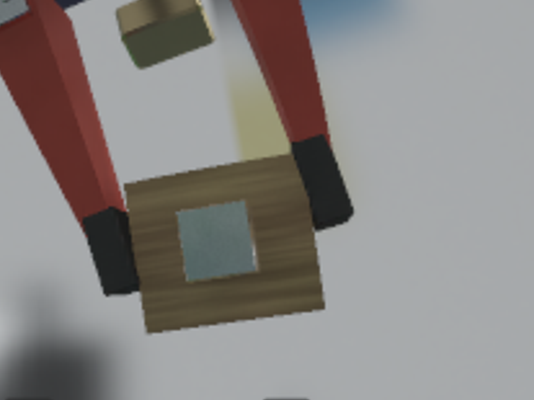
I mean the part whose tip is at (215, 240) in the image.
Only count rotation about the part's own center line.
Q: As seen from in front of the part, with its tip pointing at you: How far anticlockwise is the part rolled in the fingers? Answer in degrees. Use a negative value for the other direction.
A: -9.5
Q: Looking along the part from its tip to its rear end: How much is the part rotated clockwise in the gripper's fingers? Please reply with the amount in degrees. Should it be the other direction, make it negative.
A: +9.5
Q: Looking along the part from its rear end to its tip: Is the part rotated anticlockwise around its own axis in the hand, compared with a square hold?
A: Yes
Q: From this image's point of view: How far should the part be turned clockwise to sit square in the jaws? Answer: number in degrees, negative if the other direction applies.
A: -9.5
